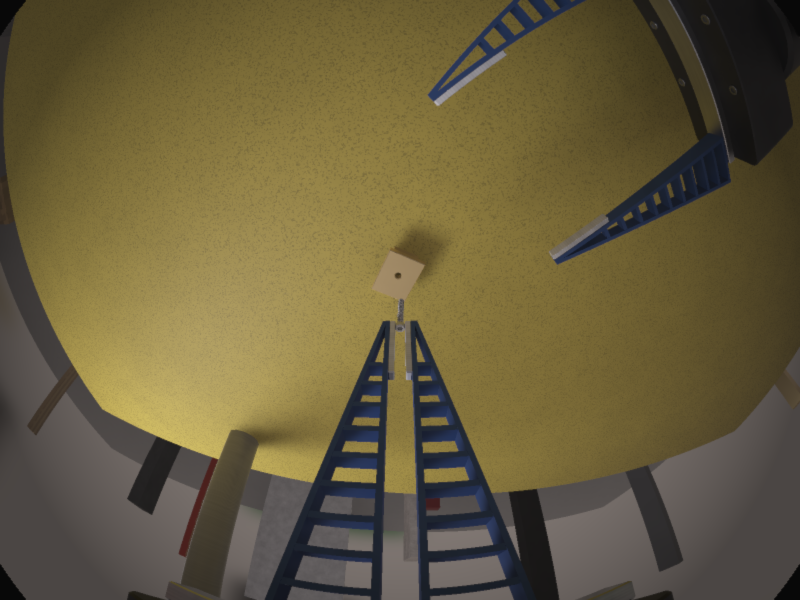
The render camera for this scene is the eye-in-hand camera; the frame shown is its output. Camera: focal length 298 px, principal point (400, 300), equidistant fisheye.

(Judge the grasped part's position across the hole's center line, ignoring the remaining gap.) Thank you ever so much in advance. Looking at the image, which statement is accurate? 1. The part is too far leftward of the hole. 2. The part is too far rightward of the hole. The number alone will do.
2
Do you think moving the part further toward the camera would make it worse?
Yes
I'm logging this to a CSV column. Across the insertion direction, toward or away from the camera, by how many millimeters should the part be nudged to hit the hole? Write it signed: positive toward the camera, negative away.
-5.5
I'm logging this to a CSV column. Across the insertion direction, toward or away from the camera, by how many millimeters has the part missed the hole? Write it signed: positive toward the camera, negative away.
5.5
